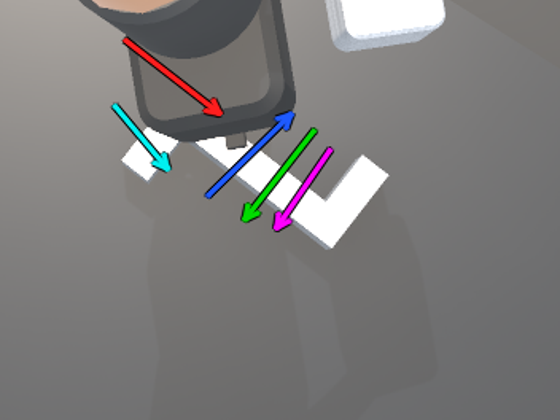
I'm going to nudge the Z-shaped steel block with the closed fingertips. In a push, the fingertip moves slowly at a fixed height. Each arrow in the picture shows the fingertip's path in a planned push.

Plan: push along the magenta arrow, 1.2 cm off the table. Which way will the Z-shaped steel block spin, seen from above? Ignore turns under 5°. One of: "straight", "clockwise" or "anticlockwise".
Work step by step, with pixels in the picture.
The push goes from [330, 150] to [276, 228].
In the picture, it goes mostly down.
The center of mass is at [253, 169].
The push's line passes right of the center of mass.
Pushing down, right of the center of mass, turns it clockwise.
Answer: clockwise
